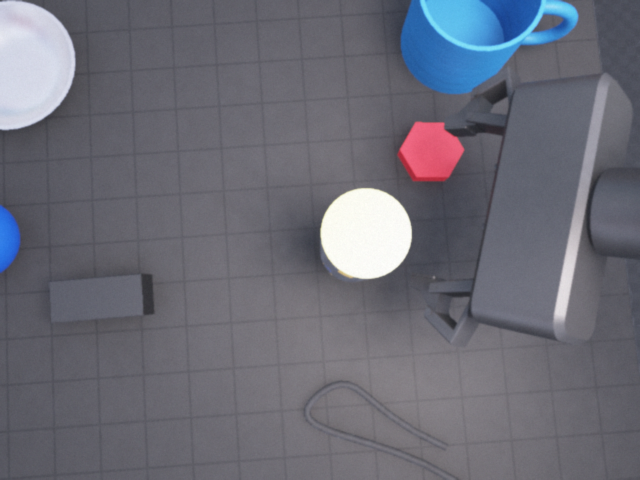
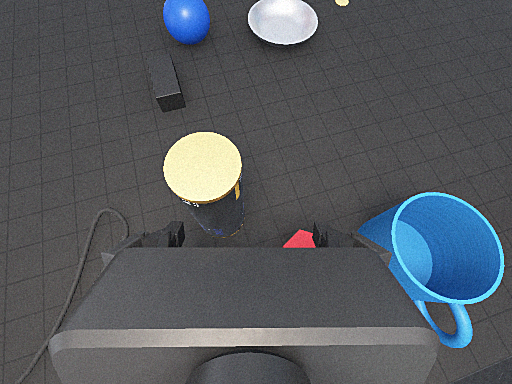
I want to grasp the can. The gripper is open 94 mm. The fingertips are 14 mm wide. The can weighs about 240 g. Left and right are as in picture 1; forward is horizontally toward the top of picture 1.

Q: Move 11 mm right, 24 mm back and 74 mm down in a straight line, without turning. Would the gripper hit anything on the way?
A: No
